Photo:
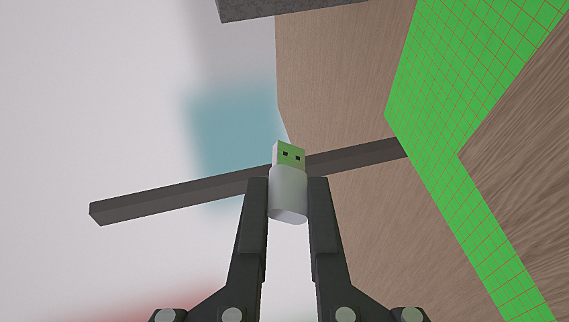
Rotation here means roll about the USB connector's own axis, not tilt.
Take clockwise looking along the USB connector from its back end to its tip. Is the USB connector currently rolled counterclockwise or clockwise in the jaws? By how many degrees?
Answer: clockwise, 29°
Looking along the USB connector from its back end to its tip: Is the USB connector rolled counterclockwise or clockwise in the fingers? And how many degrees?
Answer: clockwise, 29°
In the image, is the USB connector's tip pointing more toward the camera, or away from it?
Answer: away
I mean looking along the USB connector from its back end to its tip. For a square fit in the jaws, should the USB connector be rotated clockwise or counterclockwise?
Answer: counterclockwise
